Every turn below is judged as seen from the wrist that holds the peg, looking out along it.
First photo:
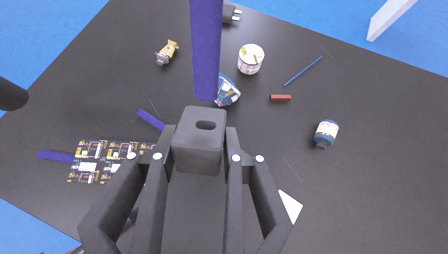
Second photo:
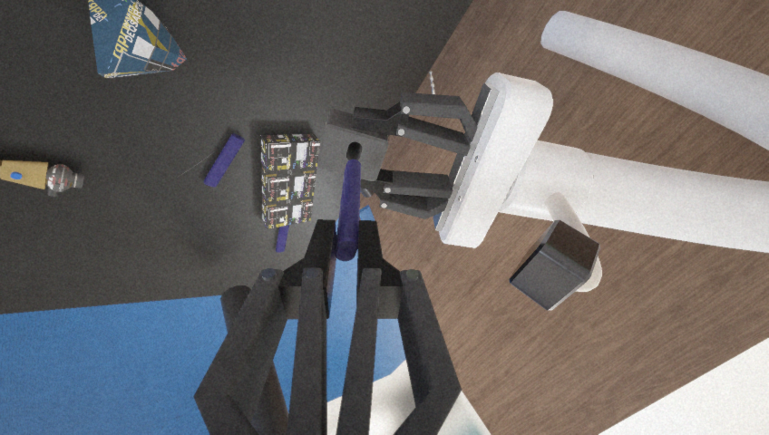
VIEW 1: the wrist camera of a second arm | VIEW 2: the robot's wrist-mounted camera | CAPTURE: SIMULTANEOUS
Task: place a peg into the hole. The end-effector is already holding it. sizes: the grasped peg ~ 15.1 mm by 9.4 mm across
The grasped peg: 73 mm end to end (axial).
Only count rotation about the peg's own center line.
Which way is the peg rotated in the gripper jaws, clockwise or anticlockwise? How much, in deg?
clockwise, 14°
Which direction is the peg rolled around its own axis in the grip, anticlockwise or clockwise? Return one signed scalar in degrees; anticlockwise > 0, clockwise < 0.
-14
